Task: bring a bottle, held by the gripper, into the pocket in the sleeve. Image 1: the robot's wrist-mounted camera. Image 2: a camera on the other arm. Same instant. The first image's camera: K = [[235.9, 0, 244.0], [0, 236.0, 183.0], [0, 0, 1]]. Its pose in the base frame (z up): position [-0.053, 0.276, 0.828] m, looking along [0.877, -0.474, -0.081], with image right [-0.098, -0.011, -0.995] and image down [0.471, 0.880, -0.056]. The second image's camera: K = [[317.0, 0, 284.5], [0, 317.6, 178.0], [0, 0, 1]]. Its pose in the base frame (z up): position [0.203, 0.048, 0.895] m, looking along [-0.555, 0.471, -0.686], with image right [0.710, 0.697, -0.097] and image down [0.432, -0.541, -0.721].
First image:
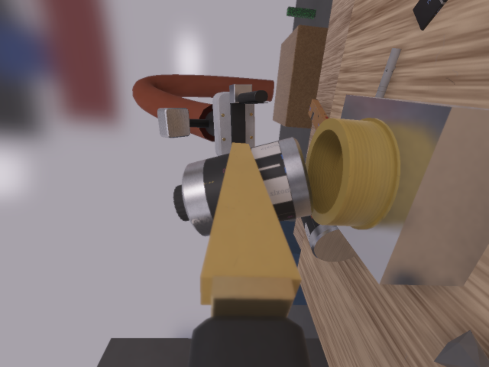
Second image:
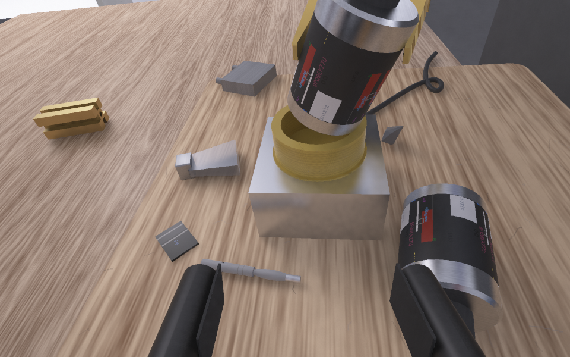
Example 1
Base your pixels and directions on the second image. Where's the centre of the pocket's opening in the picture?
[318, 121]
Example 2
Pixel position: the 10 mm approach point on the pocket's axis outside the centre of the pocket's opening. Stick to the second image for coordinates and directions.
[317, 109]
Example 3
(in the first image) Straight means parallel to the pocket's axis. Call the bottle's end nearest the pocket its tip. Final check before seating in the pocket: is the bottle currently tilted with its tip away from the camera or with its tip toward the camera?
It is tilted with its tip 13° toward the camera.
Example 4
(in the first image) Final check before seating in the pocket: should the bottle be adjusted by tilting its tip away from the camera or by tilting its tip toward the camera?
It should be adjusted by tilting its tip 13° away from the camera.
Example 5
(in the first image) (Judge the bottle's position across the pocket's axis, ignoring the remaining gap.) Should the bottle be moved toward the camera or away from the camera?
toward the camera
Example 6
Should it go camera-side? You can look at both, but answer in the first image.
Yes.
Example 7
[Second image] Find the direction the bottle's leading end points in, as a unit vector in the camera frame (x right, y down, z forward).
[-0.24, 0.60, 0.76]
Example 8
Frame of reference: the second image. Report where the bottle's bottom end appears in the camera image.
[323, 109]
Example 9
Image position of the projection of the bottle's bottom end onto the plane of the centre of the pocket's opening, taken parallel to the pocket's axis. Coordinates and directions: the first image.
[319, 176]
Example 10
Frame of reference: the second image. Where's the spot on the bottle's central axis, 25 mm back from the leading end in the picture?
[336, 79]
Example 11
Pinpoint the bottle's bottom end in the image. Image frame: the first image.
[303, 175]
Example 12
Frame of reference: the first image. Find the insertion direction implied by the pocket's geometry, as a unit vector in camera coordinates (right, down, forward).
[1.00, 0.06, 0.08]
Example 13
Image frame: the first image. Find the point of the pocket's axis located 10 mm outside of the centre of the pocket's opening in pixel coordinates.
[307, 171]
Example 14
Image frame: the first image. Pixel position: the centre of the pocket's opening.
[322, 172]
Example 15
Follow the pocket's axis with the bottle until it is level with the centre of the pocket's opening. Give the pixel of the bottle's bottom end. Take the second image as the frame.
[323, 123]
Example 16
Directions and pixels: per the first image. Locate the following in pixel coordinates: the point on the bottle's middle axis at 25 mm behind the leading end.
[267, 183]
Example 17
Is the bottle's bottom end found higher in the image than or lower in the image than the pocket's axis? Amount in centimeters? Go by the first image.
0.3 cm lower
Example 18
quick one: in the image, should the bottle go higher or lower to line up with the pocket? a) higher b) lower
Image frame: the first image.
a
